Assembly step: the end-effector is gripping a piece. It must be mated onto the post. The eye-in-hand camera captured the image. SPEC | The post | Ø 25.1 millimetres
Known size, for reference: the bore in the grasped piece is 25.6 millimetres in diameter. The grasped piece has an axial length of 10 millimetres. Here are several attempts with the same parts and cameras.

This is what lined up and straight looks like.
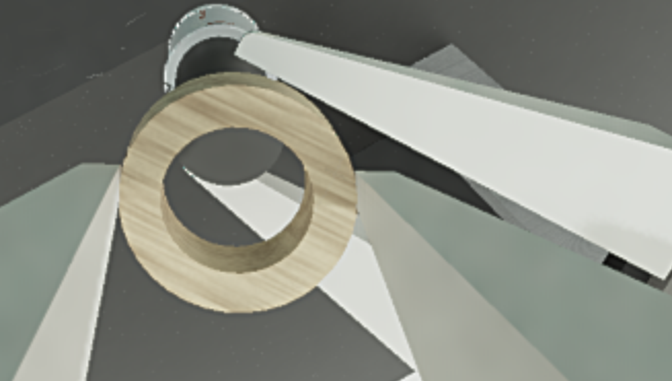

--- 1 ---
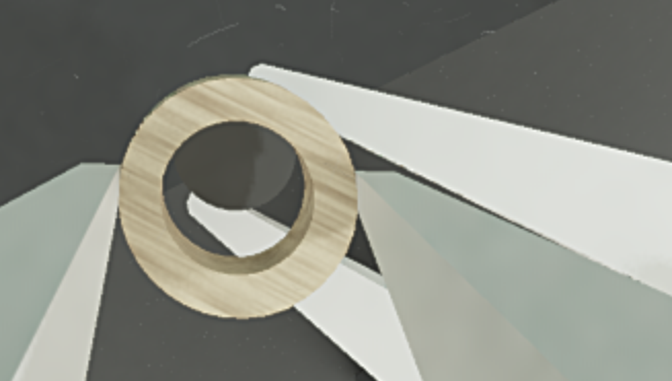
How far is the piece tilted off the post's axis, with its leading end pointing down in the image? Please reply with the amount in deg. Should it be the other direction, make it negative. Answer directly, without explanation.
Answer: -5

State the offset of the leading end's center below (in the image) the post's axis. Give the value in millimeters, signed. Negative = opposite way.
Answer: 5.1

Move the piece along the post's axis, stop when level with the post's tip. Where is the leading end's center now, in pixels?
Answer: (230, 173)

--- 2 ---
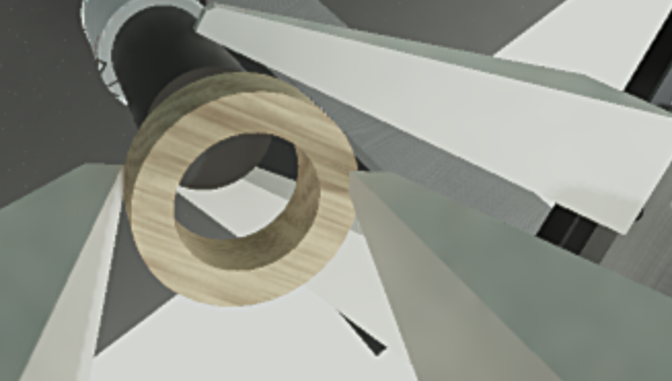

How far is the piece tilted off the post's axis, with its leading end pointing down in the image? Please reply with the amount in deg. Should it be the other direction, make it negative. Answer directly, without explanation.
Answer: 0

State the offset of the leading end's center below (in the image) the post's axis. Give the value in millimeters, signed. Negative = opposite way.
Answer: 5.6

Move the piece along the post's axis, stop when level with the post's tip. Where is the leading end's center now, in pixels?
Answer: (218, 156)

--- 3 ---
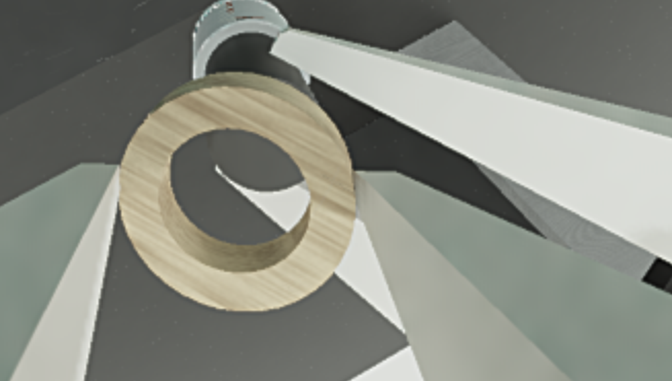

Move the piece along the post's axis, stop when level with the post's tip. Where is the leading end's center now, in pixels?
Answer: (232, 135)

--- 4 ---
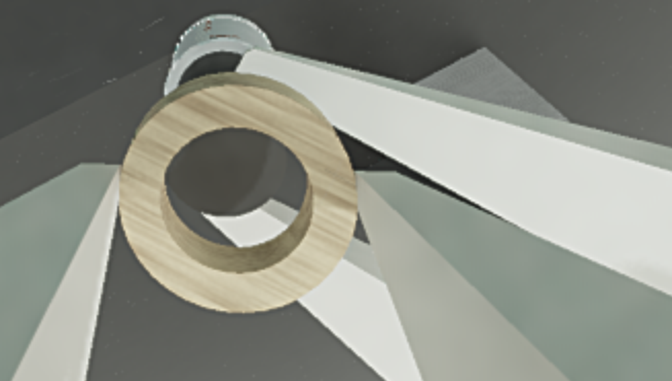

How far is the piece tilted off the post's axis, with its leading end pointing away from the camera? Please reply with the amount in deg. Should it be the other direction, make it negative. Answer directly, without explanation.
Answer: 0

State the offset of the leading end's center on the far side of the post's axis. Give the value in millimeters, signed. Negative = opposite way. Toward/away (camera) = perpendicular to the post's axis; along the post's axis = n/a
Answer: -1.3

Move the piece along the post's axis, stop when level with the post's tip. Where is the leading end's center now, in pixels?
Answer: (233, 152)

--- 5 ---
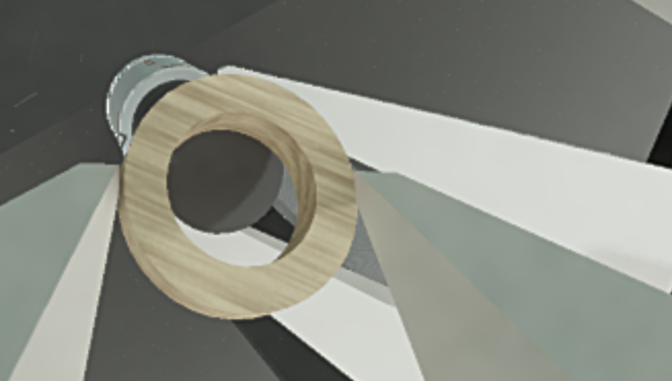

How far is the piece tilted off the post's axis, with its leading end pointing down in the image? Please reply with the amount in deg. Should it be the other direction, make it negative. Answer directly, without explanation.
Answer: 27

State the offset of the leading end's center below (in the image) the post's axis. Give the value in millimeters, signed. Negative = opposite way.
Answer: 2.5

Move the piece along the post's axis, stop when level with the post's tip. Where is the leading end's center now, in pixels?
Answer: (213, 182)

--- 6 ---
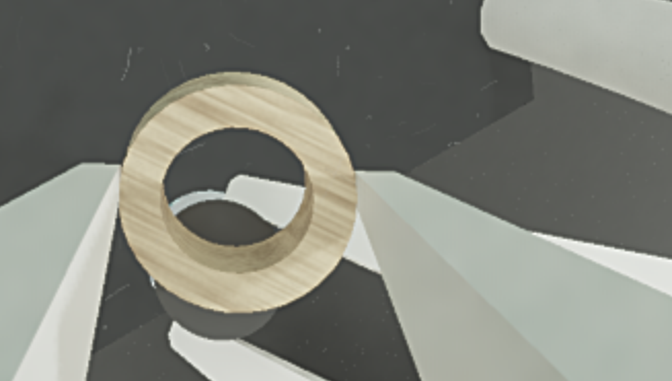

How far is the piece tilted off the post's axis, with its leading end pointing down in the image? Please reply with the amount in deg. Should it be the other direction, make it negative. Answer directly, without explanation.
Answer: -24

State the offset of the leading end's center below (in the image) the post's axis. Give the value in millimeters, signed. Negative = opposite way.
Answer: -15.7

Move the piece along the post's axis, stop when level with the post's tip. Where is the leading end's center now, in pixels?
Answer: (230, 181)
